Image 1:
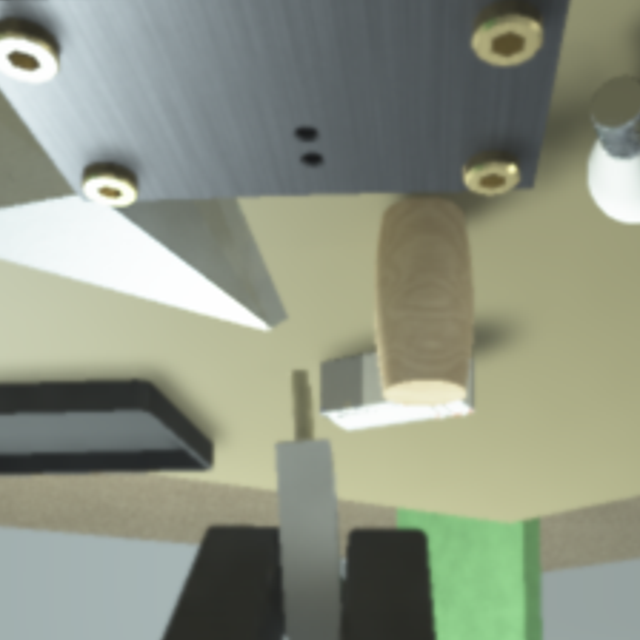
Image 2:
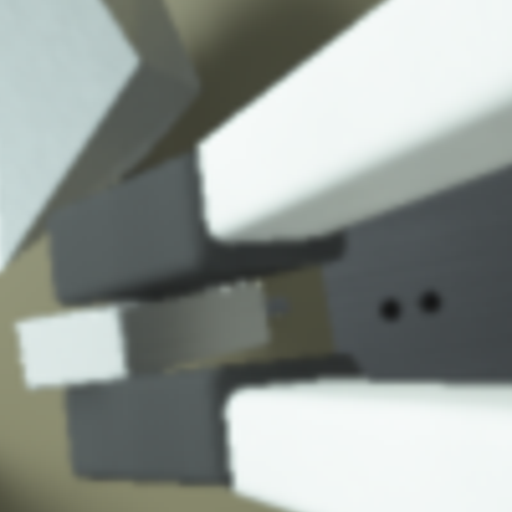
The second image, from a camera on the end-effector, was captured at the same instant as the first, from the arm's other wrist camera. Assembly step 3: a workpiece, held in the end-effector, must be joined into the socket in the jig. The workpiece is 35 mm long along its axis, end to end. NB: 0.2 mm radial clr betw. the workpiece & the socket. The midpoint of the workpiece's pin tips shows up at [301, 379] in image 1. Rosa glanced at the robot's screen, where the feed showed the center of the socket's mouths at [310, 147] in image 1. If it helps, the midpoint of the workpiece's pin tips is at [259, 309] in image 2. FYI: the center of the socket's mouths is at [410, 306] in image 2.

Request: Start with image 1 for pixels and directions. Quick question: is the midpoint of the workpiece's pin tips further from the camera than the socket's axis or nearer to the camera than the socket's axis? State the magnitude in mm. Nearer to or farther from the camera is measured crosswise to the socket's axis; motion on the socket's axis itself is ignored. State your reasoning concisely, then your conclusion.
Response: Image 1: leading end at [301, 379], socket at [310, 147]
Image 2: leading end at [259, 309], socket at [410, 306]
Let g be the gap along the axis, d the offset away from image 1's camera, and s the offset to the right in image 1
s ≈ -0.9 mm
In image 1 it looks 25.0 mm out along the axis: 0.85 g + 0.53 d = 25.0
In image 2 it looks 15.6 mm out along the axis: 0.41 g + 0.91 d + 0.05 s = 15.6
Solving: g = 26.0 mm, d = 5.5 mm
Answer: Further, 5.5 mm
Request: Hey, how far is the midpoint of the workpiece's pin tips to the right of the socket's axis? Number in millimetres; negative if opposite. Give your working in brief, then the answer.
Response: Leading end at [301, 379], socket at [310, 147]
Gap along the axis ≈ 26.0 mm
Pushed straight in, it lands at [302, 173]
Its miss has a component of 7.8 px to the left
Scale that way ≈ 8.5 px/mm
Offset = 7.8 / 8.5 = 0.9 mm
Answer: -0.9
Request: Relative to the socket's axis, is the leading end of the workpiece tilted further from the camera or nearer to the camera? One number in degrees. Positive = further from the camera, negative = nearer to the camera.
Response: 1
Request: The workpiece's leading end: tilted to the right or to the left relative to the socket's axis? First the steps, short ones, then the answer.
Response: Leading end at [301, 379]
30 mm back along its center line: [317, 631]
If it were straight, that would be at [300, 632]
The difference has a component of 17.4 px to the right
At about 8.8 px/mm, that's 17.4 / 8.8 = 2.0 mm
Its back end leans asin(2.0 / 30) = 4° that way, so its leading end points to the left
Answer: Left
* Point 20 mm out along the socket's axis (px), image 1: [309, 312]
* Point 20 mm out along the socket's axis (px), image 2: [332, 314]
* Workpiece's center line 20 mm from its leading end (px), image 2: [161, 330]
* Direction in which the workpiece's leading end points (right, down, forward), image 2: [0.58, -0.13, 0.81]
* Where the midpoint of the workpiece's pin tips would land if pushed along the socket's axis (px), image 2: [367, 300]
